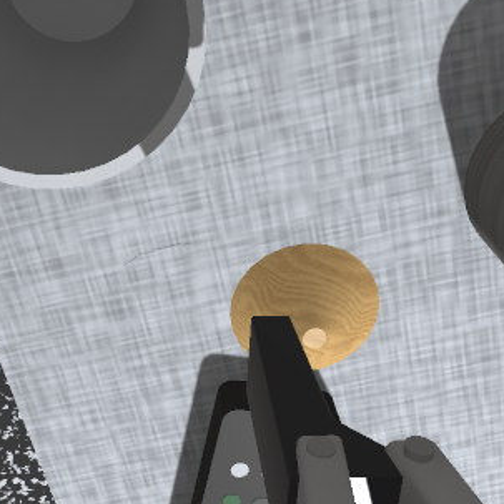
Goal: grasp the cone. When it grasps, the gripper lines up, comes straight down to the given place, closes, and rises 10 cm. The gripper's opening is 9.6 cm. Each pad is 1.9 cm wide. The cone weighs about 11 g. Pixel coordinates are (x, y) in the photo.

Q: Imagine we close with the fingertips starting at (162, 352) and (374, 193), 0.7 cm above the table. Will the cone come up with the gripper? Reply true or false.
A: false
